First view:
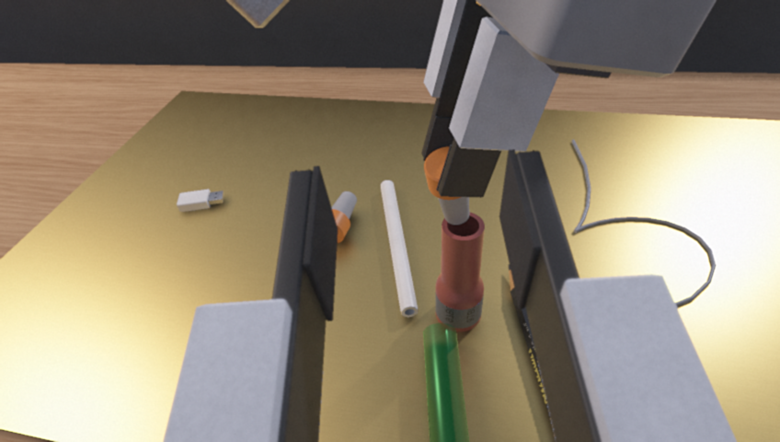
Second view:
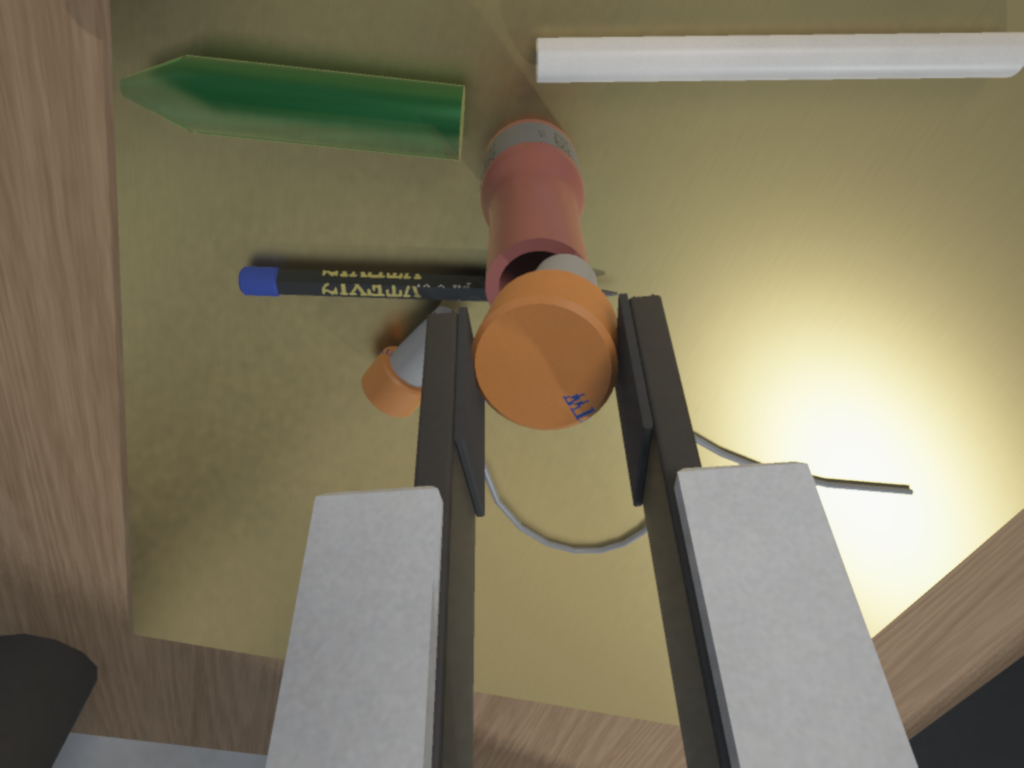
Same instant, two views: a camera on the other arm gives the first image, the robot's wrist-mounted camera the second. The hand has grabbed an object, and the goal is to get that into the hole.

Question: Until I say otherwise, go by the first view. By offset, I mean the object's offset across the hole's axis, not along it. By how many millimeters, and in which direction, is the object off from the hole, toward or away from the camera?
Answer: 4.7 mm away from the camera
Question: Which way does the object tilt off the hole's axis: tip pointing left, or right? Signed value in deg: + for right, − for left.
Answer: 7
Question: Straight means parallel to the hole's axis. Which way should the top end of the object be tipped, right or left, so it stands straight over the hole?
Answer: It should be tipped right.
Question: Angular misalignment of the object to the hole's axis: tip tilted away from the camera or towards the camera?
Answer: away
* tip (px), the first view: (456, 214)
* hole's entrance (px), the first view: (463, 225)
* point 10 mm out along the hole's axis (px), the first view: (463, 211)
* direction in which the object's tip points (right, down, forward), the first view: [0.22, 0.59, 0.78]
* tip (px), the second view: (564, 285)
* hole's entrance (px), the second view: (538, 287)
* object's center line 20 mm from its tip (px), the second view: (555, 318)
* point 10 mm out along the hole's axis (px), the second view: (540, 310)
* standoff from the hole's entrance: 3.6 mm
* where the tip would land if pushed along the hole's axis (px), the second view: (563, 277)
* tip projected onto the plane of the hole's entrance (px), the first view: (456, 219)
